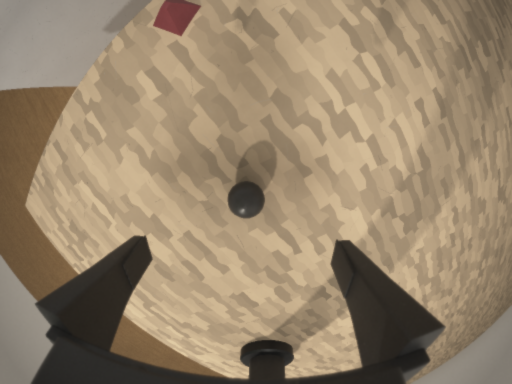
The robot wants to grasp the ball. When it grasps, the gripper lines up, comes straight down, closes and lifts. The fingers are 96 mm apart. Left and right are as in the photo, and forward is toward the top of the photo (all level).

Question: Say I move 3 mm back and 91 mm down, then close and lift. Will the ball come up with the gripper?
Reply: Yes

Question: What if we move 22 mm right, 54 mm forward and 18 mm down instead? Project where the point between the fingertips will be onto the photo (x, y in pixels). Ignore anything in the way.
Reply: (284, 136)

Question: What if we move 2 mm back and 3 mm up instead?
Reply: (237, 260)

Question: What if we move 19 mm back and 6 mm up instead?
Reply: (238, 287)

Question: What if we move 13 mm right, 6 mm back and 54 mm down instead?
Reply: (262, 214)
